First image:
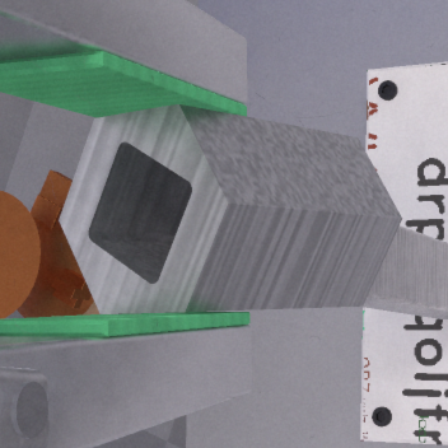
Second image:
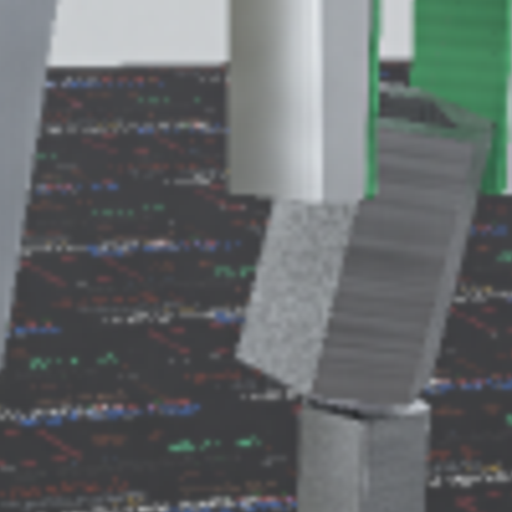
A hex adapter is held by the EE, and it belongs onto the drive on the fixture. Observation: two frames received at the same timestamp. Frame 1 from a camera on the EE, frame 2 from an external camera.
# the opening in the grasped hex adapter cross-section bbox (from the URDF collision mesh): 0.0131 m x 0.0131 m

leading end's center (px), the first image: (321, 225)
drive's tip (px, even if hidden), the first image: (314, 251)
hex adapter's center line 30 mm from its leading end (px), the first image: (182, 215)
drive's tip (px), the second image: (366, 399)
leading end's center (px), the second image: (334, 371)
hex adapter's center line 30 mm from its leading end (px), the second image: (386, 162)
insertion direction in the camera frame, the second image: [-0.08, 0.98, 0.19]
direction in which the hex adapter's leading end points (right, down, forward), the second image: [-0.28, 0.93, 0.22]
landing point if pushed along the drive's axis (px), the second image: (332, 399)
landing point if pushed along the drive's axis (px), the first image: (332, 228)

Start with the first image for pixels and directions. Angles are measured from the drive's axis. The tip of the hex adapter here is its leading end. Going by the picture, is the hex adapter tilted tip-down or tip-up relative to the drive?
tip-up

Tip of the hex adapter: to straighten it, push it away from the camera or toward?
Away

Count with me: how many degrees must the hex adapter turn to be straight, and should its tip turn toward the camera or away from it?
9 degrees, away from the camera.

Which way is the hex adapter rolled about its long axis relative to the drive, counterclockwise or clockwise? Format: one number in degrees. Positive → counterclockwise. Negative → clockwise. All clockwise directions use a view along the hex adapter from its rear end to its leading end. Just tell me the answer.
-29

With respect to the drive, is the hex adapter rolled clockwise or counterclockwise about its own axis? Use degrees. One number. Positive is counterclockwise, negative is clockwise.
-29

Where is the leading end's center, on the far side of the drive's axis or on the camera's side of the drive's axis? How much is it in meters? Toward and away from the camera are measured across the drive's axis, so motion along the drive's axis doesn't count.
camera's side, 0.0019 m

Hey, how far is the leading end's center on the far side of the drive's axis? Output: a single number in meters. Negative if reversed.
-0.0019
